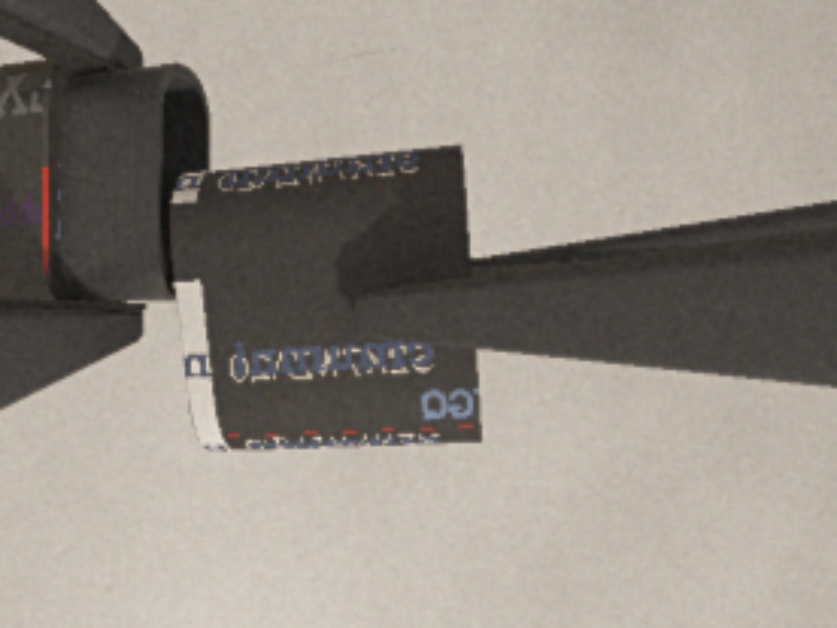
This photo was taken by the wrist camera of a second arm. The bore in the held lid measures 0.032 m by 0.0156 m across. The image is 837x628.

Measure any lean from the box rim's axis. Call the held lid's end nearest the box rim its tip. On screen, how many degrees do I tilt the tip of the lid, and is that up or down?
3°, up

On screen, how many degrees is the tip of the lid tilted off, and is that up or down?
3°, down

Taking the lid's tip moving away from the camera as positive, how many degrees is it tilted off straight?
-10°

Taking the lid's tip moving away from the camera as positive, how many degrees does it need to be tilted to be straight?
10°

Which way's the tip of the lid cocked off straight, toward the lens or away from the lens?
Toward

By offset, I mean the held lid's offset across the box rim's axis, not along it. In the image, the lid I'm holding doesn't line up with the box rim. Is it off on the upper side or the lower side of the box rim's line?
lower

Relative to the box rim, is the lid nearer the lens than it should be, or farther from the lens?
Nearer

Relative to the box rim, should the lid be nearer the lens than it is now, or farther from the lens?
Farther

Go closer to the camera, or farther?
Farther.
